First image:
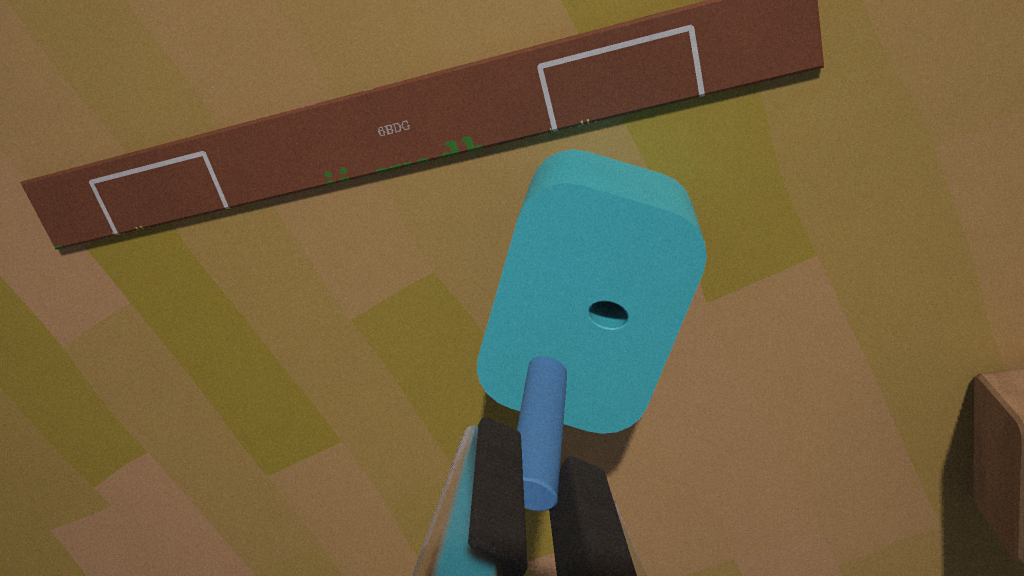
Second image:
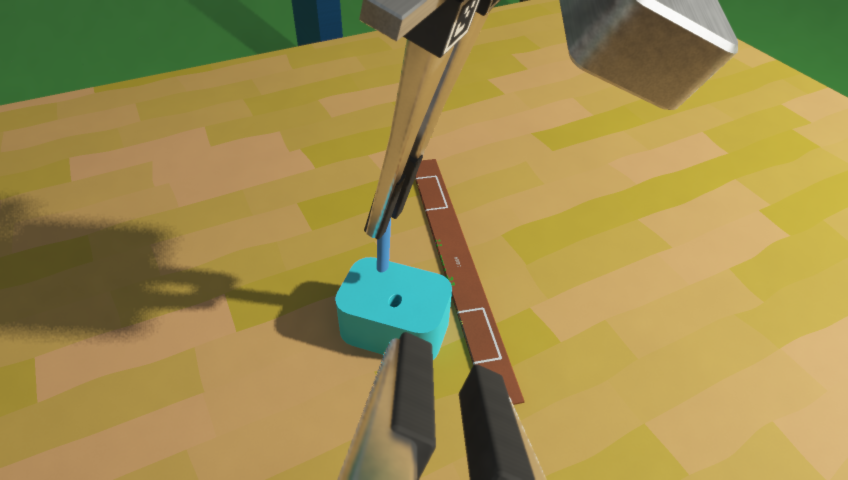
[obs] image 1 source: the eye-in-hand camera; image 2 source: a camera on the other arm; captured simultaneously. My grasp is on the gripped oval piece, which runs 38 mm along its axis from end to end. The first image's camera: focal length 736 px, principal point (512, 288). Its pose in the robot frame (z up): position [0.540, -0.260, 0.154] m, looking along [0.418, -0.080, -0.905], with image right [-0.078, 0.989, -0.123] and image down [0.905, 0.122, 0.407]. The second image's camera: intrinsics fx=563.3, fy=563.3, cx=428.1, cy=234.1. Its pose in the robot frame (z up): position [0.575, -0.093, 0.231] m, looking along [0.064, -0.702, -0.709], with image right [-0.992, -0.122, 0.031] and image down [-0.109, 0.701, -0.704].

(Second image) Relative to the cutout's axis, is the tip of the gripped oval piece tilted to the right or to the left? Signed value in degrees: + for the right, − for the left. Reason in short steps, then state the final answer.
Tip at (382, 267)
20 mm back along its center line: (383, 237)
If it were straight, that would be at (381, 236)
The difference has a component of 2.2 px to the right
At about 2.31 px/mm, that's 2.2 / 2.31 = 1.0 mm
Its back end leans asin(1.0 / 20) = 3° that way, so its tip points to the left
=> -3

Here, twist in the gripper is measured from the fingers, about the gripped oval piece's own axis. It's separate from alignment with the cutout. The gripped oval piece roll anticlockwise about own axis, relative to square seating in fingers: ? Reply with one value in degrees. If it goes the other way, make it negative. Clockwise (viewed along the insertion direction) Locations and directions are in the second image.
+6

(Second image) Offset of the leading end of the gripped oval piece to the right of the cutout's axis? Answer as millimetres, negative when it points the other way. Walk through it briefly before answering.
Tip at (382, 267), cutout at (395, 300)
Gap along the axis ≈ 10.6 mm
Pushed straight in, it lands at (383, 281)
Its miss has a component of 11.3 px to the left
Scale that way ≈ 2.15 px/mm
Offset = 11.3 / 2.15 = 5.3 mm
=> -5.3

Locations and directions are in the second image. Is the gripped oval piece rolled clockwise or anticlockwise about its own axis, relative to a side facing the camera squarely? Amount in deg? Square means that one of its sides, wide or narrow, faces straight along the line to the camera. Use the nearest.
24 degrees clockwise

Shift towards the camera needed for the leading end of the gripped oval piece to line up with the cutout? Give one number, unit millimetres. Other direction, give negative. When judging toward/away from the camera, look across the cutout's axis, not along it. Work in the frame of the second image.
+11.4

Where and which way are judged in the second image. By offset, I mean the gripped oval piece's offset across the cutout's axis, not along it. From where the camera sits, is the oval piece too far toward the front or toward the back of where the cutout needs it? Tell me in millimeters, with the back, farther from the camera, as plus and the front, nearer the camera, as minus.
+11.4 mm

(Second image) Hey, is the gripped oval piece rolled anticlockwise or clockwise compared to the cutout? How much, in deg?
4 degrees clockwise
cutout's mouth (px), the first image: (608, 315)
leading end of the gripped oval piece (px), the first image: (547, 368)
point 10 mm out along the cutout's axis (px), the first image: (607, 339)
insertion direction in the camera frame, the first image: [0.12, -0.41, 0.90]
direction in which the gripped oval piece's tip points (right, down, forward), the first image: [0.11, -0.36, 0.93]
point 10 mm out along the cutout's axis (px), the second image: (394, 286)
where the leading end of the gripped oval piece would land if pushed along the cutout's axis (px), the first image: (552, 341)

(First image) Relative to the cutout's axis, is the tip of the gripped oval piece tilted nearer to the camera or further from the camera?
further
